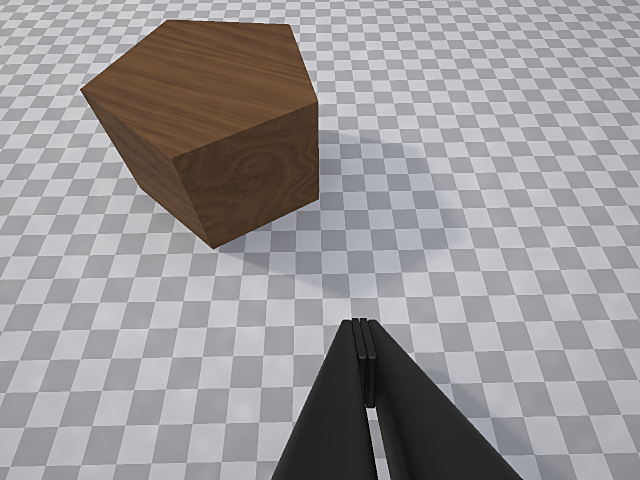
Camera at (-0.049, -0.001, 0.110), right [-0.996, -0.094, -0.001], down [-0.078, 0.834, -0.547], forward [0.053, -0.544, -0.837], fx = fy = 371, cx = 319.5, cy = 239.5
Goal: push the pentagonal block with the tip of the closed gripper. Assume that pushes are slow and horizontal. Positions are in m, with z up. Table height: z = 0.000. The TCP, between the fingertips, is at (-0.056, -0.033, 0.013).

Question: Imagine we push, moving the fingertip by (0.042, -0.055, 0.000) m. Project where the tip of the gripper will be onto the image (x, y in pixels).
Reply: (244, 176)

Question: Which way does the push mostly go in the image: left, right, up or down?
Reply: up

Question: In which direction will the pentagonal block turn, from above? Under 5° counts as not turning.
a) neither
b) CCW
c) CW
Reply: a

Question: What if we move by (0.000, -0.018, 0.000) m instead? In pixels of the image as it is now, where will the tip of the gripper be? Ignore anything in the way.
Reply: (360, 278)

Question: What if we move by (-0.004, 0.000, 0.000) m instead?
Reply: (374, 341)
